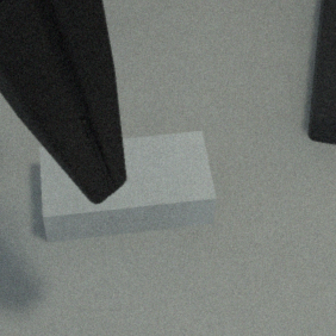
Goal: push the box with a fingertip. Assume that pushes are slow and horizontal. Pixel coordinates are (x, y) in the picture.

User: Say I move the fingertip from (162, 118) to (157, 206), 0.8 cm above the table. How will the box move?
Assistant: It slides, and turns clockwise by about 35° (seen from above).
